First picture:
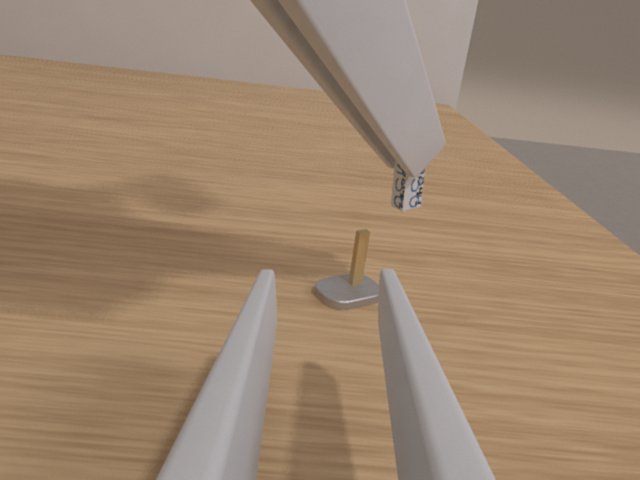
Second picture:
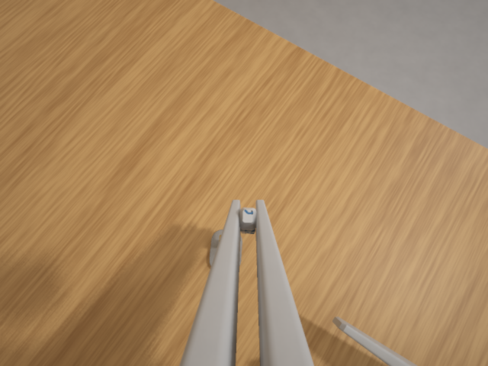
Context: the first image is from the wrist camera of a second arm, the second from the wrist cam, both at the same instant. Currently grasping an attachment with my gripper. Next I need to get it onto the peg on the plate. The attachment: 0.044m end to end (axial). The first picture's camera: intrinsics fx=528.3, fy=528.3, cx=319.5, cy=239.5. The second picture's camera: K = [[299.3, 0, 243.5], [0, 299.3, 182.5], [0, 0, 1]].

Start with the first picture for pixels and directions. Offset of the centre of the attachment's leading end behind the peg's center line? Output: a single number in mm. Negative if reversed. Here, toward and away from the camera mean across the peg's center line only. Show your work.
Leading end at (405, 206), peg at (363, 231)
Gap along the axis ≈ 16.0 mm
Pushed straight on, it lands at (398, 244)
Its miss has a component of 7.0 px toward the viewer
Scale that way ≈ 0.94 px/mm
Offset = 7.0 / 0.94 = 7.4 mm
Answer: -7.4
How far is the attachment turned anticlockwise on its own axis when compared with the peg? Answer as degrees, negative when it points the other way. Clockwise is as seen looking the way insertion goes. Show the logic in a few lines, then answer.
Across its leading end, its midline runs from (396, 208) to (414, 204)
Matched to the peg, that would run from (395, 208) to (415, 204)
So it's rolled about 2° anticlockwise
Answer: +2
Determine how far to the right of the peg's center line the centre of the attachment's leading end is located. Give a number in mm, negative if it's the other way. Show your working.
Leading end at (405, 206), peg at (363, 231)
Gap along the axis ≈ 16.0 mm
Pushed straight on, it lands at (398, 244)
Its miss has a component of 37.1 px to the right
Scale that way ≈ 2.48 px/mm
Offset = 37.1 / 2.48 = 15.0 mm
Answer: +15.0
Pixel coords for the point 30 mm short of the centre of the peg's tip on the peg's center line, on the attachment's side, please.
(373, 160)
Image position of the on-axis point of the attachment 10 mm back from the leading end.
(408, 182)
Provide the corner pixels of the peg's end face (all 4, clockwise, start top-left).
(356, 230), (366, 229), (370, 231), (360, 233)
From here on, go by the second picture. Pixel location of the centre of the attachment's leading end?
(248, 225)
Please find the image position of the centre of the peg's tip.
(221, 239)
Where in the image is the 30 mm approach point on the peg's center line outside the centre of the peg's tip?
(216, 231)
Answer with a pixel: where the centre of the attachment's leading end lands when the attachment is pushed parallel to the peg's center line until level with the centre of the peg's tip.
(248, 229)
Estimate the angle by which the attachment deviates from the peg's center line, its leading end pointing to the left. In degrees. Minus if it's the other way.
-1
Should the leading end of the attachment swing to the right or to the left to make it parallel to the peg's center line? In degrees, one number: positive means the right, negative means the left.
-1
